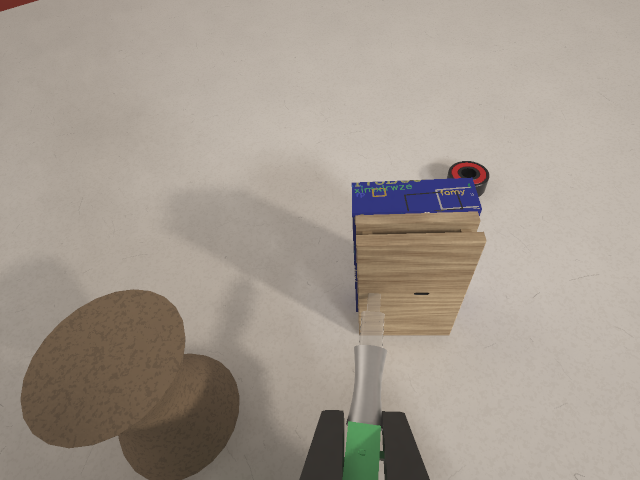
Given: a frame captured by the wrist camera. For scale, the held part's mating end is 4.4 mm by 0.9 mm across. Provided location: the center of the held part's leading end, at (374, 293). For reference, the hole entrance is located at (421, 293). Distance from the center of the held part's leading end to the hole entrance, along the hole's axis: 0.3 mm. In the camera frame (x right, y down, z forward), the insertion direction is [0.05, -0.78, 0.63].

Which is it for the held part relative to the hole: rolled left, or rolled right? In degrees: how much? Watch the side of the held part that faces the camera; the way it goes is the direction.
Hard to tell from this view: somewhere between 12° left and 24° right. A closer look or another angle would help.
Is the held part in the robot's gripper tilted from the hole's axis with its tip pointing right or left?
right
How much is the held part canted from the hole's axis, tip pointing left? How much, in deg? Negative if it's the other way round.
-6
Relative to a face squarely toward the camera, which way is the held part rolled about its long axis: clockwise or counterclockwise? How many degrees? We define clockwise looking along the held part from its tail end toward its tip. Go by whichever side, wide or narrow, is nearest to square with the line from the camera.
Can't tell exactly from this view: probably between 3° clockwise and 33° counterclockwise. I'd look again from closer, or from another side.
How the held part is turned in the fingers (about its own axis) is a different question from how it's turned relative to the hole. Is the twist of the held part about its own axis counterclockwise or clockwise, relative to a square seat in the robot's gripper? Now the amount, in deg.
Can't tell exactly from this view: probably between 13° clockwise and 23° counterclockwise. A closer look or another angle would help.
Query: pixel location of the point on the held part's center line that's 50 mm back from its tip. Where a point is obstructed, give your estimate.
(362, 458)
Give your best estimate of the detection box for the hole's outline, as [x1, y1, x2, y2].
[414, 292, 428, 294]
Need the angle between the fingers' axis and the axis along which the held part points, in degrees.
12°
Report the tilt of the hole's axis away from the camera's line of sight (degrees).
60°
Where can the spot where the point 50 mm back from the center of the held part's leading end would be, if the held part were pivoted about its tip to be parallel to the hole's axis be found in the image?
(383, 460)
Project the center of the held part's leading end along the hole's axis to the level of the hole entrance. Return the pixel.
(374, 293)
